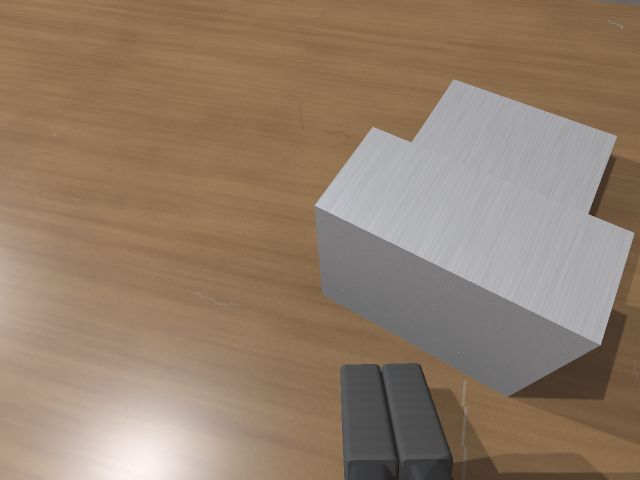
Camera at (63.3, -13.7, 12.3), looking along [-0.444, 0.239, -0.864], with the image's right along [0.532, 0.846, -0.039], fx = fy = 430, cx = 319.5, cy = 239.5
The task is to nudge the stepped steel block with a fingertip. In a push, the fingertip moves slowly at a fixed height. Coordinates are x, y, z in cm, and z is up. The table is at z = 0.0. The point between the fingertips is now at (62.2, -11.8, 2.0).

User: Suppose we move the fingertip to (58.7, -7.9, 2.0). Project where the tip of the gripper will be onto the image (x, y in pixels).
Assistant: (419, 208)

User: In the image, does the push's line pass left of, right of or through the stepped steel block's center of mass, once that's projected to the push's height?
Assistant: Left of it

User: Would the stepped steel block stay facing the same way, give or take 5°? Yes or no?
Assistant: No

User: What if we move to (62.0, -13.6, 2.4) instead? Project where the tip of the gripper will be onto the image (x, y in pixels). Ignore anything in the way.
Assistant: (306, 424)

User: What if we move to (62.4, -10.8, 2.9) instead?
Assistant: (429, 366)

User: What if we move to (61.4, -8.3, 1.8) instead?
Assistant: (471, 289)
